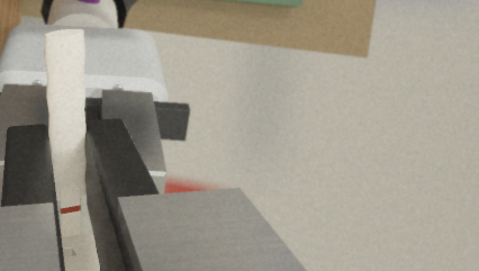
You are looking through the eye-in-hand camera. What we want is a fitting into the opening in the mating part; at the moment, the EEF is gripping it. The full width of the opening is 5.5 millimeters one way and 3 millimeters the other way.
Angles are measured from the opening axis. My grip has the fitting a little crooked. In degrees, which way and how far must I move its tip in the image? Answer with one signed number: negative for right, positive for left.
2°

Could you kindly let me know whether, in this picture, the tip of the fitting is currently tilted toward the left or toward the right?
The tip is tilted toward the right.

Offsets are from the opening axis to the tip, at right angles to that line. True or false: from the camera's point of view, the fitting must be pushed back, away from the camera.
False

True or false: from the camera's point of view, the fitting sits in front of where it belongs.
False

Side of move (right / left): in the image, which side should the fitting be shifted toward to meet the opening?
Left

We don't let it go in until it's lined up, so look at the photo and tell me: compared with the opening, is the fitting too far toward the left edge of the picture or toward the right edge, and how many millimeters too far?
Toward the right edge, 1.3 mm

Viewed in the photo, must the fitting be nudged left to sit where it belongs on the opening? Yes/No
Yes

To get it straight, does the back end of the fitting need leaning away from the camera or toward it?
Away from the camera
